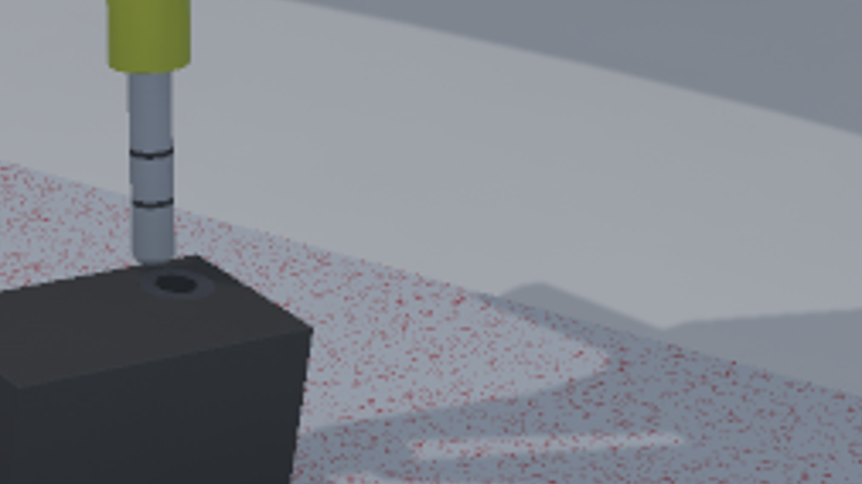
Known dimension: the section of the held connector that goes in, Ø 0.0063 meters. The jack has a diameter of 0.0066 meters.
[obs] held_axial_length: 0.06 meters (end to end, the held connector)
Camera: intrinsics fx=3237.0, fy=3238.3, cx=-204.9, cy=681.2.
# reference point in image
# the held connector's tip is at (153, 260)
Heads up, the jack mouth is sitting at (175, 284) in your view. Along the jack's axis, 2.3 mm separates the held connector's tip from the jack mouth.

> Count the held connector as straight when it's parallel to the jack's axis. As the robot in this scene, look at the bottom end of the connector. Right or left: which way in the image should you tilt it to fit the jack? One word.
left

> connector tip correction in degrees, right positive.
-7.6

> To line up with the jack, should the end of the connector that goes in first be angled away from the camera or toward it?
away

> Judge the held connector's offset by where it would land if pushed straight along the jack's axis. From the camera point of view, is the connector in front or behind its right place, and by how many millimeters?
Behind, 3 mm

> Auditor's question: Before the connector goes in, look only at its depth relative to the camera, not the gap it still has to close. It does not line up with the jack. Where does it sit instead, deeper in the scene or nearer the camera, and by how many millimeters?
Deeper in the scene, 3 mm
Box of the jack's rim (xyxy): [153, 275, 197, 293]
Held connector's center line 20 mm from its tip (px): (150, 129)
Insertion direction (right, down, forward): [-0.05, 0.86, 0.51]
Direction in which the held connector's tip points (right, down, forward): [0.07, 0.90, 0.44]
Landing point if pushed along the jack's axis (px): (151, 274)
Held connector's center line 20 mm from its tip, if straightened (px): (168, 133)
